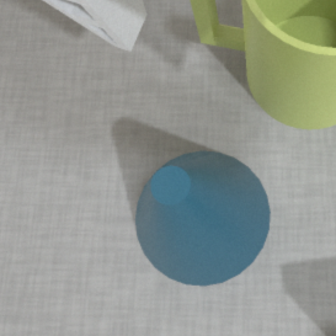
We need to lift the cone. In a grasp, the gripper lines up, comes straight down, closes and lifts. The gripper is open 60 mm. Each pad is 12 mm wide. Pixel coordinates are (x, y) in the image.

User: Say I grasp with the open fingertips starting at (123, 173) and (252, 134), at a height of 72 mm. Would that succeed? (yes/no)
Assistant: no
